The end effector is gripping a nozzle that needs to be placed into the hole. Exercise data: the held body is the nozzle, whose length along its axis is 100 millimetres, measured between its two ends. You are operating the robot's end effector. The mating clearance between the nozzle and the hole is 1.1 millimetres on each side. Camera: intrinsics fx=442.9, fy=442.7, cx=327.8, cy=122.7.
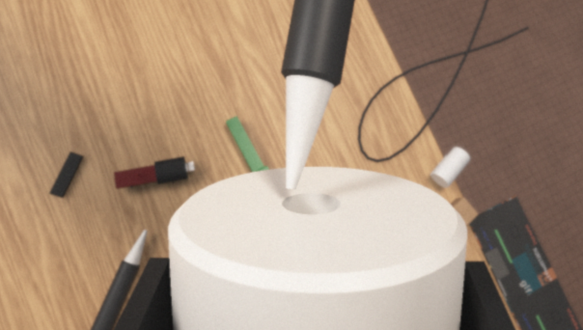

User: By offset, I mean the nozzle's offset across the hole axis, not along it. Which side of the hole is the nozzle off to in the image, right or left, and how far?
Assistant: Left, 4.5 mm

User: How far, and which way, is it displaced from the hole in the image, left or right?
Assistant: 4.5 mm left

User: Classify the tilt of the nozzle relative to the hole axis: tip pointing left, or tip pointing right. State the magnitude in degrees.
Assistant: 10 degrees left

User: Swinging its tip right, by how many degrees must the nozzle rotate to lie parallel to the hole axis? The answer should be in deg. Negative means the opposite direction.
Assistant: 10

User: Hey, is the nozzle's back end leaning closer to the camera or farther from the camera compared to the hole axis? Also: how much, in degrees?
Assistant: 17 degrees farther

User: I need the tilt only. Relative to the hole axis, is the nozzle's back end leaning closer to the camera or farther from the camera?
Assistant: farther

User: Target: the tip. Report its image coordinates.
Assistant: (290, 188)

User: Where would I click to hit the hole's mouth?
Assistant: (311, 203)

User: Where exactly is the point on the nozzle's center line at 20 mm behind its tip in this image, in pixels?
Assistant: (306, 99)

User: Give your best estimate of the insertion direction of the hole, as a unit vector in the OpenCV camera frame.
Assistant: [-0.02, 0.98, 0.19]

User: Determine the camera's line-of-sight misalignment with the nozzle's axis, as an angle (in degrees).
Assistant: 88

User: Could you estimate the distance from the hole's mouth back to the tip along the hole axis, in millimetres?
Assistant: 3.3

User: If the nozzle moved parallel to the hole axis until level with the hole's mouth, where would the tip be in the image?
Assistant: (290, 203)
